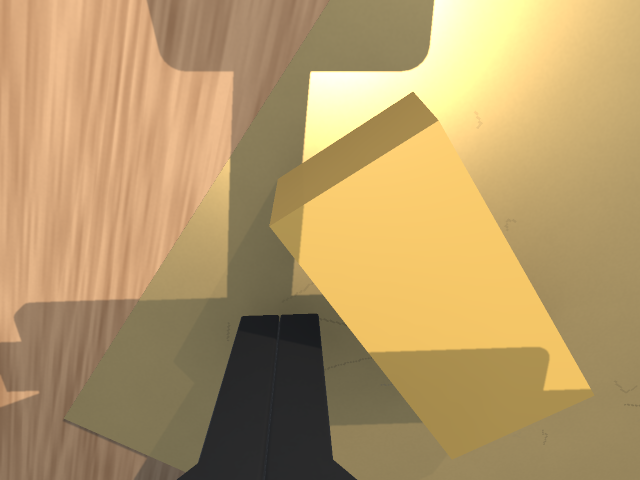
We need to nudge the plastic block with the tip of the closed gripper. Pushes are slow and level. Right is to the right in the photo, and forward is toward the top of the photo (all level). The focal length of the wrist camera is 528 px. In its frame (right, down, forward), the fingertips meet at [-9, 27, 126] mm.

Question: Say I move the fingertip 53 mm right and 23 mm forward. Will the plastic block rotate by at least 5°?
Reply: Yes

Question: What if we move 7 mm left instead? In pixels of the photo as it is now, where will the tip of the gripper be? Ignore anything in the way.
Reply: [252, 354]

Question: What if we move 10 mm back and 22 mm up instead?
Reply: [278, 459]

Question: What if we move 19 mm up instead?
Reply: [277, 412]
